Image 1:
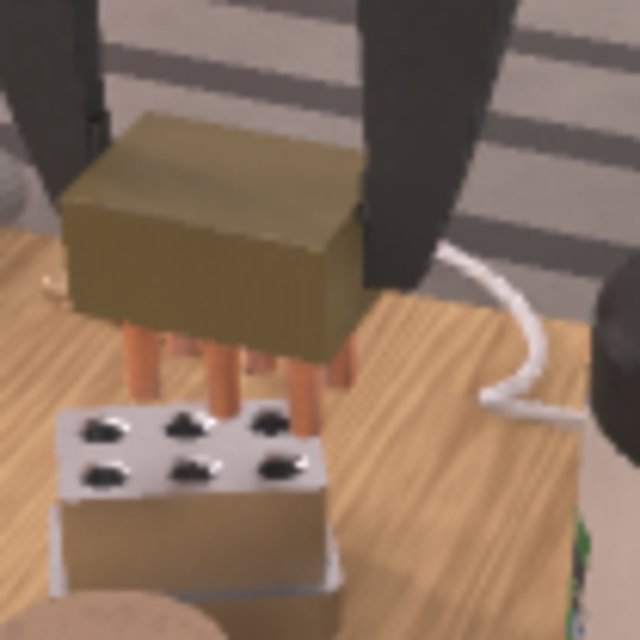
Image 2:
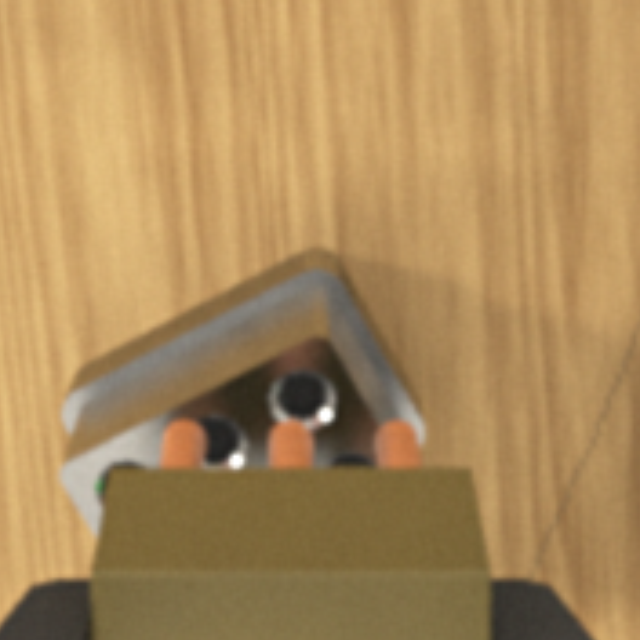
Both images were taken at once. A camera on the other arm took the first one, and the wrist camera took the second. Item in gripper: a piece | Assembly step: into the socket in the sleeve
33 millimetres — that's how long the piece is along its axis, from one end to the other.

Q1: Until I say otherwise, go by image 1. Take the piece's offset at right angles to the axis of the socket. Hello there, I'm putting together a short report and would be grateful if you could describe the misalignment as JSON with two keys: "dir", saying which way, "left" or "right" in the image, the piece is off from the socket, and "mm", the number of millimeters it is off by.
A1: {"dir": "right", "mm": 8}
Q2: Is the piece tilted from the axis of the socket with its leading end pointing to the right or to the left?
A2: Right
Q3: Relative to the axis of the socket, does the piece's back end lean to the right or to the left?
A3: Left
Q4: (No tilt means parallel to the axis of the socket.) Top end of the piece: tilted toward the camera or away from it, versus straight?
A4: Toward
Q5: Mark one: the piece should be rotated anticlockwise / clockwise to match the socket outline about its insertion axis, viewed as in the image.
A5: anticlockwise
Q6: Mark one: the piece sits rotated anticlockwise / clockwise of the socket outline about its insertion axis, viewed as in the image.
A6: clockwise
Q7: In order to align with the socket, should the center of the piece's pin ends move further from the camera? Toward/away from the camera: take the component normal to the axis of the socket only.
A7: No
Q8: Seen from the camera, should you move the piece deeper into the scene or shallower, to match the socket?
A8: Shallower
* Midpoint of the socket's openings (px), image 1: (189, 447)
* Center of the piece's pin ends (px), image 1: (243, 387)
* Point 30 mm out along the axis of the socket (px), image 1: (183, 251)
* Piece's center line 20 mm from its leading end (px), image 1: (235, 262)
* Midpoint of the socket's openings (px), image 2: (238, 485)
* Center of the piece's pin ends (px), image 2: (290, 485)
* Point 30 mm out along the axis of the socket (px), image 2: (228, 630)
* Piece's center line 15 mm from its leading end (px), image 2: (290, 567)
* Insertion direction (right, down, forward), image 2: [0.00, -0.20, 0.98]
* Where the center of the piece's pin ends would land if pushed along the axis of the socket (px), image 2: (291, 449)
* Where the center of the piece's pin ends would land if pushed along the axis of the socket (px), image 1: (244, 441)
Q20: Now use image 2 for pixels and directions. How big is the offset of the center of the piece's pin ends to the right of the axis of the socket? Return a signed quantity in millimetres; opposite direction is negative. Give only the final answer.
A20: 6
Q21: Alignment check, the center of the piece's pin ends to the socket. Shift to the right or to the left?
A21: Left
